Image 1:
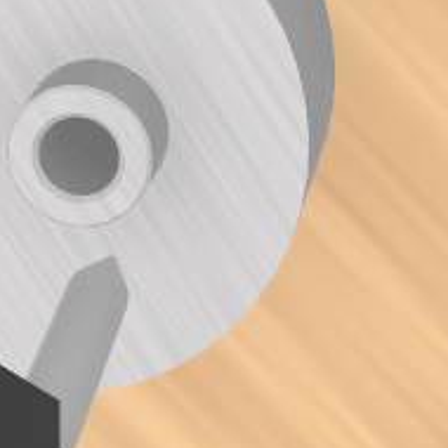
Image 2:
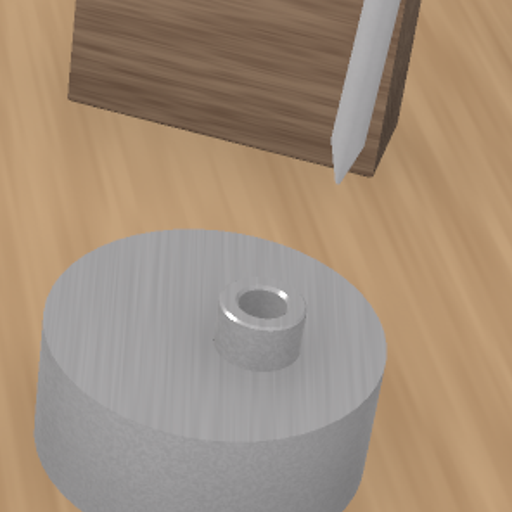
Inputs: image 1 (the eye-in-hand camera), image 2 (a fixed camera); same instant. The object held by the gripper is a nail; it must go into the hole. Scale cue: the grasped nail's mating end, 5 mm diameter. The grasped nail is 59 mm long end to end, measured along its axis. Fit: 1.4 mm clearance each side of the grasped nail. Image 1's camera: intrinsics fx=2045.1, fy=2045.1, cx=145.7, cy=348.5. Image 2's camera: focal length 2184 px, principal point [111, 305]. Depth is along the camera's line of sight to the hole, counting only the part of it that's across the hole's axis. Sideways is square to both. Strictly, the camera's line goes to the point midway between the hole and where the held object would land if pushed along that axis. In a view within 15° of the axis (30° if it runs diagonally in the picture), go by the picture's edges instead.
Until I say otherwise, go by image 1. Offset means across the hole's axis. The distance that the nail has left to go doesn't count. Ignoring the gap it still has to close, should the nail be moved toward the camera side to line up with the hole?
No
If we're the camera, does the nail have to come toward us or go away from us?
away from us
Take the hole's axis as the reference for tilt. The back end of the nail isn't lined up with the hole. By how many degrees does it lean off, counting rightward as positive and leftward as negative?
+3°
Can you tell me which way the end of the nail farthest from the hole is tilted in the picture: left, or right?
Right
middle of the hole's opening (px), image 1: [77, 158]
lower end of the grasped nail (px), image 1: [111, 260]
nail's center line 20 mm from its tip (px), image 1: [70, 361]
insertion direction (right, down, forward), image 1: [0.19, -0.41, 0.89]
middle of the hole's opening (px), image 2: [263, 301]
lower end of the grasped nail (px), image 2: [337, 182]
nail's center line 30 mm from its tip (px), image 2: [379, 13]
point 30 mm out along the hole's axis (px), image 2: [288, 144]
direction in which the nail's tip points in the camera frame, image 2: [-0.13, 0.77, 0.62]
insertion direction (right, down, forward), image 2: [-0.08, 0.79, 0.60]
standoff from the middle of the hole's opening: 27 mm
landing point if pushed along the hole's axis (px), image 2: [313, 321]
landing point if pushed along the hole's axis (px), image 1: [169, 154]
